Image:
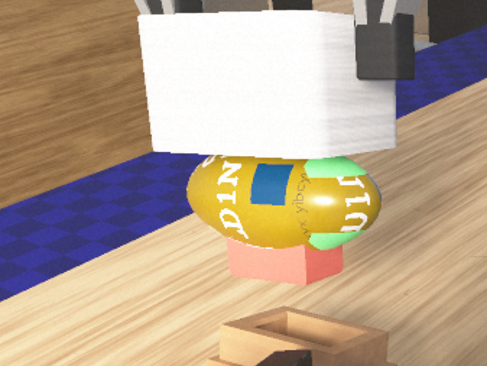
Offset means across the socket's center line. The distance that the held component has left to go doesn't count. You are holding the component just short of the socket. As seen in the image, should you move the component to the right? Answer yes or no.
Yes
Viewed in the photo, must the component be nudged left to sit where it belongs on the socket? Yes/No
No
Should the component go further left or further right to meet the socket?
right
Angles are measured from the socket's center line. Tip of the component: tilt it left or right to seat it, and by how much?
Left by 7°
